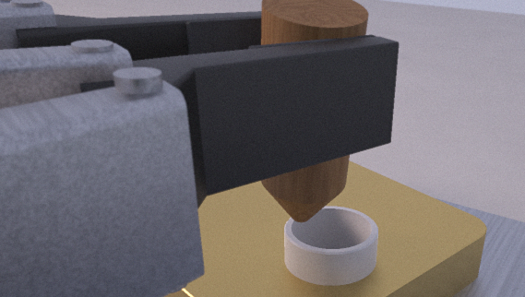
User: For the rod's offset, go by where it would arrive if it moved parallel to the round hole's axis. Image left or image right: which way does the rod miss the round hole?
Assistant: Image left
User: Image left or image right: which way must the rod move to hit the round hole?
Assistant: Image right
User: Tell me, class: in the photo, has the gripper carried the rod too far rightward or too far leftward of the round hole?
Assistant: It has carried it too far leftward.
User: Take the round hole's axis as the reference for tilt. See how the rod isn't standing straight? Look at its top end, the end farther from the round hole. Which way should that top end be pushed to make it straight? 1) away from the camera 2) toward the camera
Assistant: 1
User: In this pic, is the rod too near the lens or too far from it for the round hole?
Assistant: Too near
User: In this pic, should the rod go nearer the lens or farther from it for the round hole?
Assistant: Farther
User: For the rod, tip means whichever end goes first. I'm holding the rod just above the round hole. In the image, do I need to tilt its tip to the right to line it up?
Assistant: Yes
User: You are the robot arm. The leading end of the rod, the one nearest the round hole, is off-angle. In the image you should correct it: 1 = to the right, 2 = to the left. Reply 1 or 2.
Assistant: 1
